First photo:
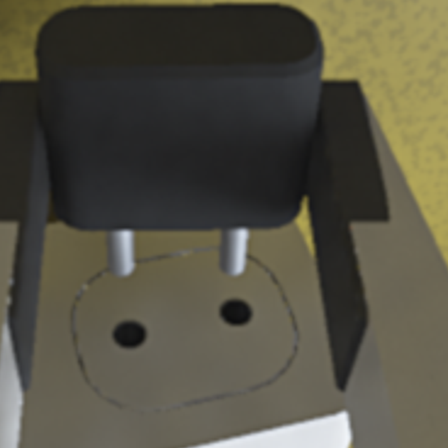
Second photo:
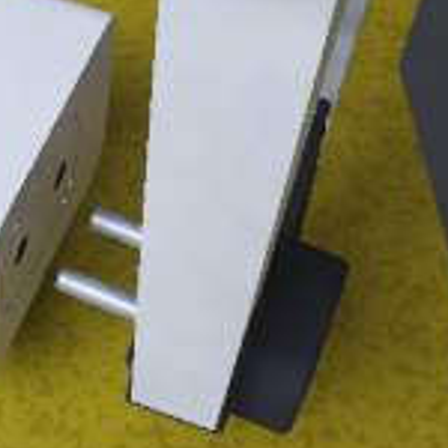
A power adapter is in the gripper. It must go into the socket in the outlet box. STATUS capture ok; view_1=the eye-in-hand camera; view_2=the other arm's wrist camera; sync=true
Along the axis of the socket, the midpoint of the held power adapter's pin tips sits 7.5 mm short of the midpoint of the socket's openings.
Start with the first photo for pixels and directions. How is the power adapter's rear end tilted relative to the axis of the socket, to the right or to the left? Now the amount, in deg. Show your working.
Tip at [175, 267]
30 mm back along its center line: [177, 134]
If it were straight, that would be at [179, 142]
The difference has a component of 2.6 px to the left
At about 6.72 px/mm, that's 2.6 / 6.72 = 0.4 mm
Its rear end leans asin(0.4 / 30) = 1° that way, so its tip points to the right
=> left, 1 deg
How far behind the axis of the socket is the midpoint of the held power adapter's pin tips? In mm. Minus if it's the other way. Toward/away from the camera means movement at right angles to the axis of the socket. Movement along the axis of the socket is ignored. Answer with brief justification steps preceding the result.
The first photo: tip at [175, 267], socket at [183, 323]
The second photo: tip at [75, 246], socket at [41, 212]
Let g be the gap along the axis, d the offset away from the first photo's camera, and s the offset to the right in the first photo
s ≈ -1.7 mm
In the first photo it looks 9.3 mm out along the axis: 0.56 g + 0.83 d + 0.01 s = 9.3
In the second photo it looks 8.3 mm out along the axis: 0.98 g + 0.12 d - 0.15 s = 8.3
Solving: g = 7.5 mm, d = 6.2 mm
=> 6.2
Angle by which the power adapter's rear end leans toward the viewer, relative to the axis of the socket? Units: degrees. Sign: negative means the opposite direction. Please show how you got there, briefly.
Tip at [175, 267]
30 mm back along its center line: [177, 134]
If it were straight, that would be at [179, 142]
The difference has a component of 8.4 px away from the viewer
At about 4.66 px/mm, that's 8.4 / 4.66 = 1.8 mm
Its rear end leans asin(1.8 / 30) = 3° that way, so its tip points toward the viewer
=> -3
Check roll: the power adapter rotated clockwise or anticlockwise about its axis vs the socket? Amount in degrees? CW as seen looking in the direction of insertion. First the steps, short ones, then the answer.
Across its tip, its midline runs from [108, 268] to [243, 267]
Matched to the socket, that would run from [109, 280] to [240, 255]
So it's rolled about 13° clockwise
=> clockwise, 13 deg
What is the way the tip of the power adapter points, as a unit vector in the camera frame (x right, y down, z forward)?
[0.02, 0.75, 0.66]
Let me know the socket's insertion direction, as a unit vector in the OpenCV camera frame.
[0.01, 0.71, 0.71]
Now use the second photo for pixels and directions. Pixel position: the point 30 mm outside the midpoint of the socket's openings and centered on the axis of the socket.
[193, 267]
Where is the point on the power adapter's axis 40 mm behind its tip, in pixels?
[278, 329]
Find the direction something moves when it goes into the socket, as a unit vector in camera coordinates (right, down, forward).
[-0.90, -0.31, 0.29]
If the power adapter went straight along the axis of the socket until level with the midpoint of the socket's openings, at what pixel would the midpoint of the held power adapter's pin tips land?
[39, 232]
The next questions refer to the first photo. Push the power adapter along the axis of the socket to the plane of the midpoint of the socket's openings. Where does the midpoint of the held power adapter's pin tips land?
[175, 293]
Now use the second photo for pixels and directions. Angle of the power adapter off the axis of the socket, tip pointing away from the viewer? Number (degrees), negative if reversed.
-3
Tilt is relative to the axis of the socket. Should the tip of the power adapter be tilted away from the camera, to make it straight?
Yes
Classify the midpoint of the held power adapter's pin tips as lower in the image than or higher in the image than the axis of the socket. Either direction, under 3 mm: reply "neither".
lower
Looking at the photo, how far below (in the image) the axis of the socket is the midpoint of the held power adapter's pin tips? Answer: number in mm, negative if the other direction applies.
3.8
